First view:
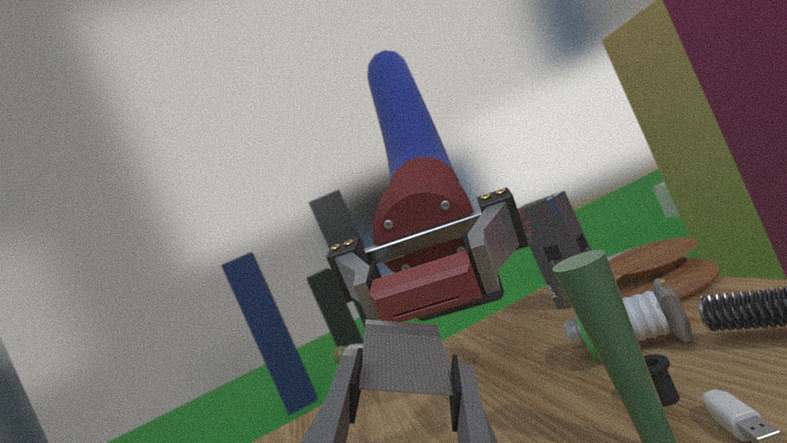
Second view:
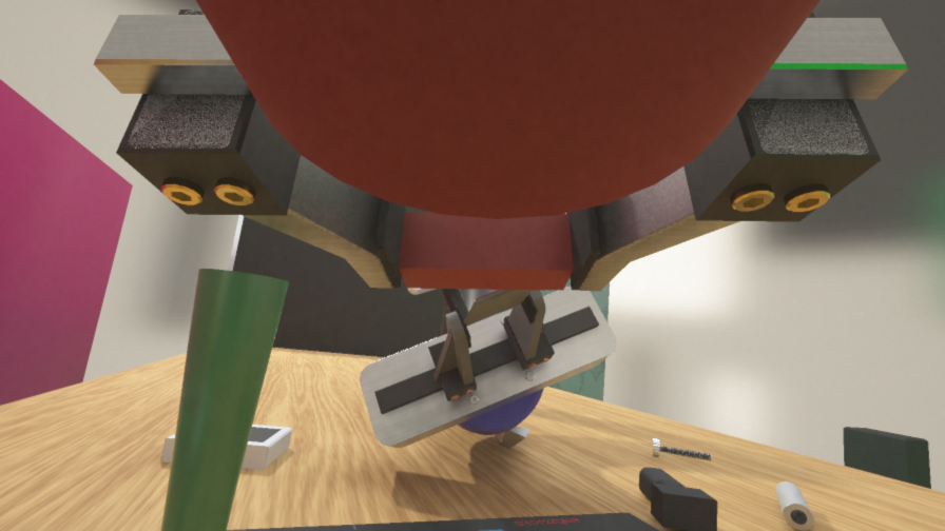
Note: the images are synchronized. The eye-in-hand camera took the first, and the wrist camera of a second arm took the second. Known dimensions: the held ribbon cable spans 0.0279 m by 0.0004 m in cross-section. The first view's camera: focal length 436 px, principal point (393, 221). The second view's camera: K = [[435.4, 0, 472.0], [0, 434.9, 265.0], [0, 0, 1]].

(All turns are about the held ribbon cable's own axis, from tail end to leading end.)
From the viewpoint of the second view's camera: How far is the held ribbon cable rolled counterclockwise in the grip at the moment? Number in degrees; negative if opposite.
3

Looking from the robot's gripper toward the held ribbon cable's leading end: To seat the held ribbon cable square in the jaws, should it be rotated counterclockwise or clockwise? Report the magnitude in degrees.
3 deg counterclockwise
